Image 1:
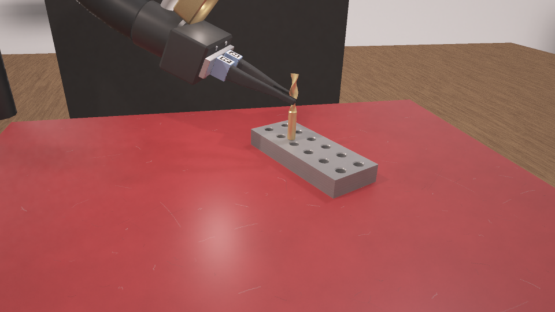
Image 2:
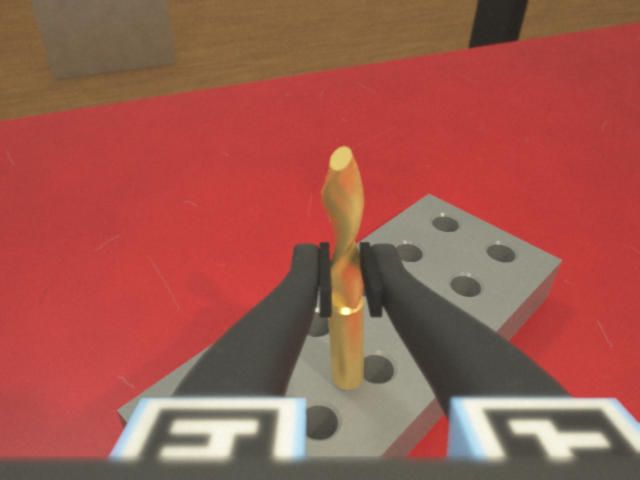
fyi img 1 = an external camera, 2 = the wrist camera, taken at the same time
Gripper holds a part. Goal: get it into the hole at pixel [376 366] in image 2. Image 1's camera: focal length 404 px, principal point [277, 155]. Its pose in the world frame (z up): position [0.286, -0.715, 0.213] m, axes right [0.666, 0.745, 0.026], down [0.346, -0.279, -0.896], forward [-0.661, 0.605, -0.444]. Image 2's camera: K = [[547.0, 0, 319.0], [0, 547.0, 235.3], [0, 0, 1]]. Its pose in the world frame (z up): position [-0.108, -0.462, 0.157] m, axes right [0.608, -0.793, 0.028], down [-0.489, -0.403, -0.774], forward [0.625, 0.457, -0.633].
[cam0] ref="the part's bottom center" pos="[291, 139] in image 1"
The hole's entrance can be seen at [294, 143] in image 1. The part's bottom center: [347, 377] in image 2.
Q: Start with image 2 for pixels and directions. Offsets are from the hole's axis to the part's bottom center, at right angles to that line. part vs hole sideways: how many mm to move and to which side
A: 8.1 mm, right
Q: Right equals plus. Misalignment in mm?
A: -8.1 mm
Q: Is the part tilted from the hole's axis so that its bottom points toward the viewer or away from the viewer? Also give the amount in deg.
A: 1° away
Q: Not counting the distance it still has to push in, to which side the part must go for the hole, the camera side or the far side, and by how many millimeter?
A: To the far side, 6.4 mm.
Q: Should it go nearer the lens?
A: No
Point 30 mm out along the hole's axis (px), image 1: [295, 119]
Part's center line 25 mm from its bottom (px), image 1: [292, 118]
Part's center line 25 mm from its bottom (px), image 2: [346, 321]
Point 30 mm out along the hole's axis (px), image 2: [387, 297]
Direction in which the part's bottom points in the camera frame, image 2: [0.05, 0.77, 0.64]
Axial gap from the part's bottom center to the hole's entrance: 1.0 mm
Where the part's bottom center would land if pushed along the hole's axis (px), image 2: [347, 380]
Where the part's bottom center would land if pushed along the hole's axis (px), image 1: [291, 140]
